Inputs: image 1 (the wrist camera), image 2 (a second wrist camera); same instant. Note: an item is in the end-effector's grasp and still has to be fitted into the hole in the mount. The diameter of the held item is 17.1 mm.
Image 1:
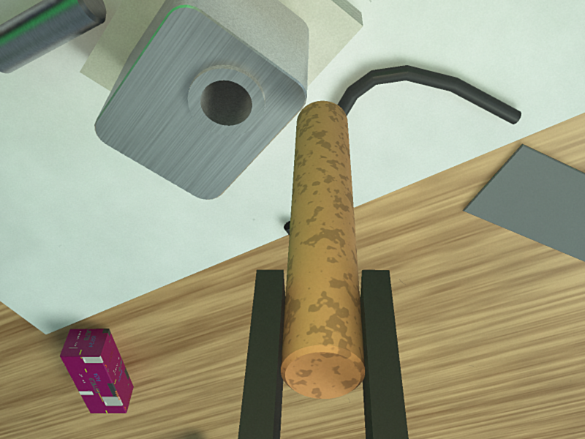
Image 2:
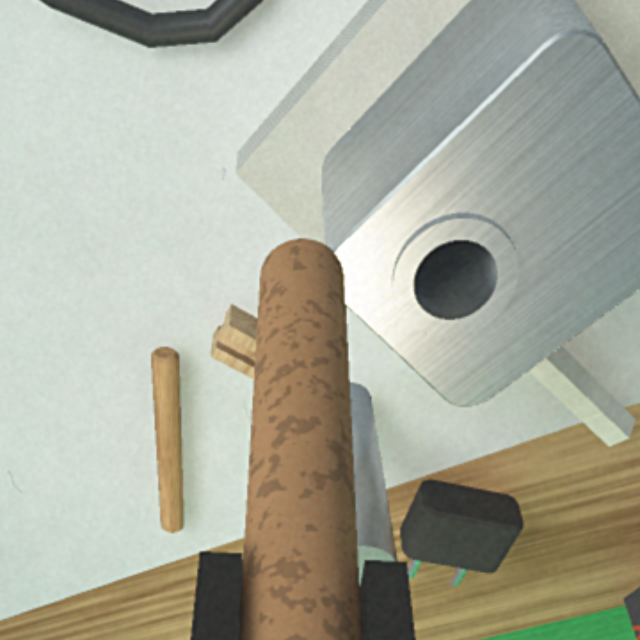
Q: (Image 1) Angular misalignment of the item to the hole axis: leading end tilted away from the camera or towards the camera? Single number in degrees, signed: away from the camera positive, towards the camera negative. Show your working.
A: If it were straight, the item would be seen about 33° from end-on
It's seen about 29° from end-on
Its tail end leans 33 - 29 = 4° towards the camera, so its leading end points away from the camera
So: 4
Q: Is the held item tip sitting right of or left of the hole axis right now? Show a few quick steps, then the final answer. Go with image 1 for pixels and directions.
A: Leading end at (322, 122), hole at (226, 103)
Gap along the axis ≈ 8.0 mm
Pushed straight in, it lands at (322, 109)
Its miss has a component of 96.0 px right
Scale that way ≈ 2.91 px/mm
Offset = 96.0 / 2.91 = 33.0 mm
So: Right
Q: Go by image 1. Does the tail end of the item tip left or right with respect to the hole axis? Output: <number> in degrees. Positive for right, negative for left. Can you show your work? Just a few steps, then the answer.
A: Leading end at (322, 122)
50 mm back along its center line: (322, 214)
If it were straight, that would be at (322, 222)
The difference has a component of 1.4 px left
At about 3.68 px/mm, that's 1.4 / 3.68 = 0.4 mm
Its tail end leans asin(0.4 / 50) = 0° that way
So: 0
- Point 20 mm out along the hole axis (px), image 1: (218, 136)
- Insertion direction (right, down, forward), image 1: [0.04, -0.67, 0.74]
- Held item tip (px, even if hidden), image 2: (302, 276)
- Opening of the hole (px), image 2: (455, 281)
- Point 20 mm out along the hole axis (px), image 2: (467, 332)
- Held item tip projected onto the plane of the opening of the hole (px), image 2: (302, 257)
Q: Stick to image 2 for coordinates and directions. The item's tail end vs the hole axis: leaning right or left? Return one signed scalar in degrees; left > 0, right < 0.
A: 1
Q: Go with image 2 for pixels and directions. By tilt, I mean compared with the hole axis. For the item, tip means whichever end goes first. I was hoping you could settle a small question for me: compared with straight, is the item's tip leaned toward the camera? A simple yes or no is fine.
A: Yes
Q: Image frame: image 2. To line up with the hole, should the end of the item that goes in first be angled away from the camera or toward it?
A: away
